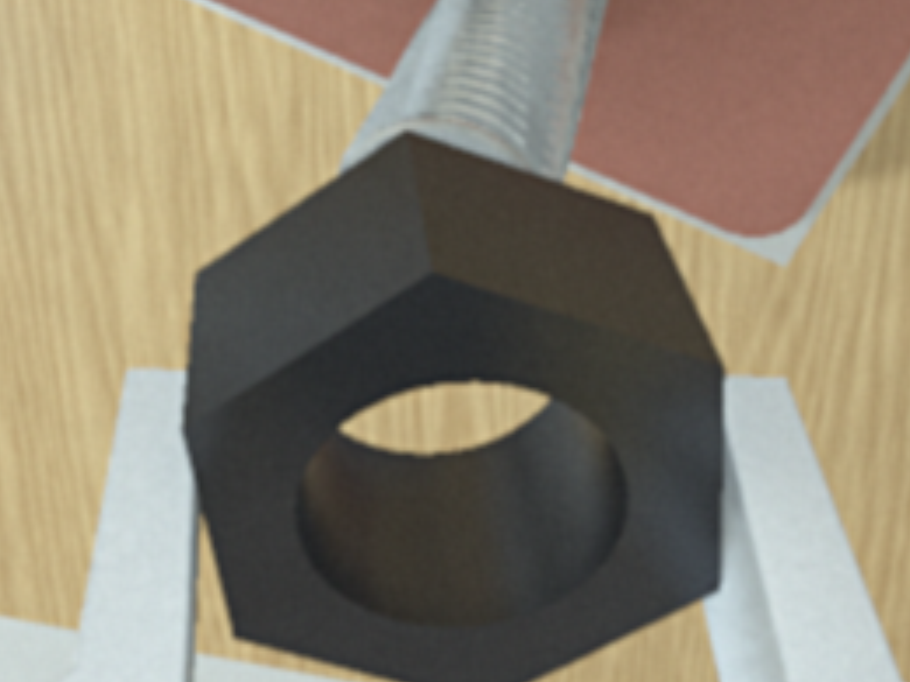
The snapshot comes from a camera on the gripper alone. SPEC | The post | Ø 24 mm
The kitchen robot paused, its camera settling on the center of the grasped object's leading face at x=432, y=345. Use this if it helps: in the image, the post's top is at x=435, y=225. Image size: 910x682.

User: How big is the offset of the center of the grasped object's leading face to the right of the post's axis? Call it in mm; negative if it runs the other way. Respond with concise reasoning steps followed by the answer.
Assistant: Leading end at x=432, y=345, post at x=435, y=225
Gap along the axis ≈ 23.1 mm
Pushed straight on, it lands at x=471, y=230
Its miss has a component of 35.9 px to the right
Scale that way ≈ 9.82 px/mm
Offset = 35.9 / 9.82 = 3.7 mm
Answer: 3.7
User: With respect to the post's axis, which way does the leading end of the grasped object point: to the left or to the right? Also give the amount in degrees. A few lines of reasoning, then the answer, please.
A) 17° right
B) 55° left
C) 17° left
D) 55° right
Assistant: Leading end at x=432, y=345
20 mm back along its center line: x=459, y=509
If it were straight, that would be at x=384, y=482
The difference has a component of 80.7 px to the right
At about 13.61 px/mm, that's 80.7 / 13.61 = 5.9 mm
Its back end leans asin(5.9 / 20) = 17° that way, so its leading end points to the left
Answer: C
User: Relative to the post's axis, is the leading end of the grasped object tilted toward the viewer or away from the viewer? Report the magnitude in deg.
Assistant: Toward, 1°
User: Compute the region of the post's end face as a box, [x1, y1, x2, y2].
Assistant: [333, 128, 542, 316]
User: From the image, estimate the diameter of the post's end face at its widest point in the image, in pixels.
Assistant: 212 px
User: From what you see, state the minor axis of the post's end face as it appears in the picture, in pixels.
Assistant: 184 px
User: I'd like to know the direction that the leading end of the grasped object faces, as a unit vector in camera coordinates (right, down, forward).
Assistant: [0.02, -0.51, 0.86]
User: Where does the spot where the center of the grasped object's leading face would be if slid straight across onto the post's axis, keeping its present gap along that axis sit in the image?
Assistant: x=389, y=338
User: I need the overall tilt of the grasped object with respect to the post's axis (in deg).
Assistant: 17°
